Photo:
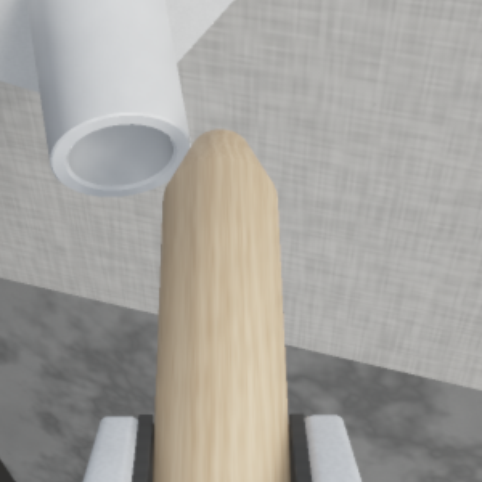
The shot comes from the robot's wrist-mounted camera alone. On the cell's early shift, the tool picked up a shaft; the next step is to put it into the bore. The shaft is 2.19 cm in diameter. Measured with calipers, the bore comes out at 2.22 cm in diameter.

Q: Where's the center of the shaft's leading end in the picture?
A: (219, 154)
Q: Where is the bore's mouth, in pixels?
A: (121, 159)
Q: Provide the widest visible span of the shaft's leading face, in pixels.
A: 60 px
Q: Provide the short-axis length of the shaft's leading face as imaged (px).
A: 48 px
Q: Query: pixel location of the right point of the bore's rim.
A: (173, 149)
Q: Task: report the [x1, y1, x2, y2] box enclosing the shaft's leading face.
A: [190, 129, 249, 177]
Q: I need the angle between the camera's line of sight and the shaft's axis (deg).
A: 42 deg
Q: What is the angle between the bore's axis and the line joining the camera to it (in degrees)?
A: 58 deg
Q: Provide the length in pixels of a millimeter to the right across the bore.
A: 4.8
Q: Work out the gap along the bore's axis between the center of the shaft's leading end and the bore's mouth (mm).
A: 8 mm
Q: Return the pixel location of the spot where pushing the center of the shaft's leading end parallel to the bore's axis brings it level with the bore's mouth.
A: (213, 118)
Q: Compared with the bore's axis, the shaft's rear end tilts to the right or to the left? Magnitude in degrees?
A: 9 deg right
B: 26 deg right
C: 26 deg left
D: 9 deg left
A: D
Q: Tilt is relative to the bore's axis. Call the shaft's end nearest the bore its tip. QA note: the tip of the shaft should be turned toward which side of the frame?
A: Left
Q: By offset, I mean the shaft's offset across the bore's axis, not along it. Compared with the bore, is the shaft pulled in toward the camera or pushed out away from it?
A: Pulled in
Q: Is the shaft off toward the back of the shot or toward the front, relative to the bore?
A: Toward the front
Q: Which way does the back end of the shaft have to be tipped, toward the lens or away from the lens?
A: Away from the lens
